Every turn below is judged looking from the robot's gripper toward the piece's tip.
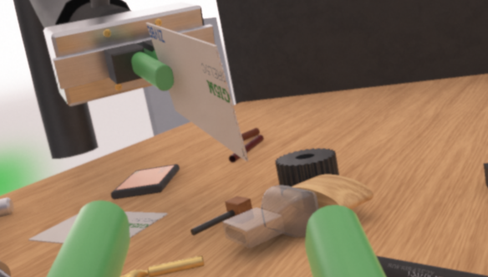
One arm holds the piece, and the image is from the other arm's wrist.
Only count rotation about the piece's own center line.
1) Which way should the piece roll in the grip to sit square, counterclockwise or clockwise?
Counterclockwise
